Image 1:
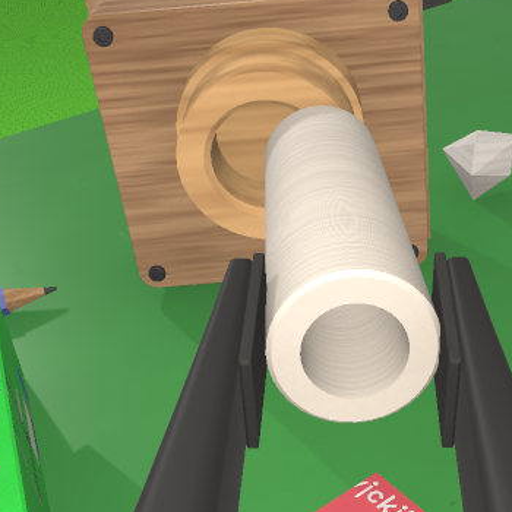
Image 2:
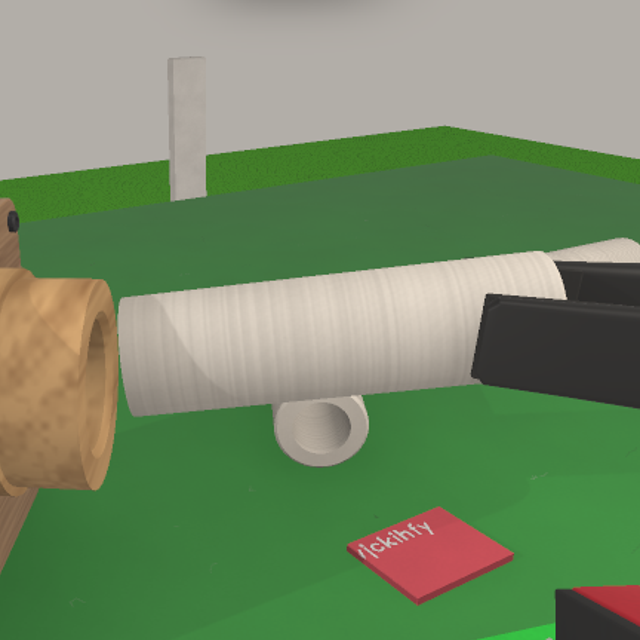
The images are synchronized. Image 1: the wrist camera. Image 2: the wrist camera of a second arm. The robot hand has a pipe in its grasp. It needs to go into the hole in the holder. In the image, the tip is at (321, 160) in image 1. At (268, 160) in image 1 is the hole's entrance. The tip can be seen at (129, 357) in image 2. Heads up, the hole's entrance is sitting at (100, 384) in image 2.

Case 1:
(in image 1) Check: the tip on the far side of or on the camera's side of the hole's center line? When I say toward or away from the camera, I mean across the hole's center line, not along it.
camera's side
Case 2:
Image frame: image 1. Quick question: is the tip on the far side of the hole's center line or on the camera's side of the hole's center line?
camera's side
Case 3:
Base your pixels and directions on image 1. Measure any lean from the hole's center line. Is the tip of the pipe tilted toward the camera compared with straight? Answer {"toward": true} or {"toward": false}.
{"toward": false}
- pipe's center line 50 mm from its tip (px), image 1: (336, 245)
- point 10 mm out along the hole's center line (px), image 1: (266, 178)
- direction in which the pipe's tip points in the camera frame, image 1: [-0.09, -0.43, 0.90]
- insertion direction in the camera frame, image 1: [-0.03, -0.54, 0.84]
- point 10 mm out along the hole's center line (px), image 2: (147, 385)
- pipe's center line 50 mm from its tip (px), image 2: (355, 333)
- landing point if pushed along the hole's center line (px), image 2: (111, 356)
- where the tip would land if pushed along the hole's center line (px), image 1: (321, 153)
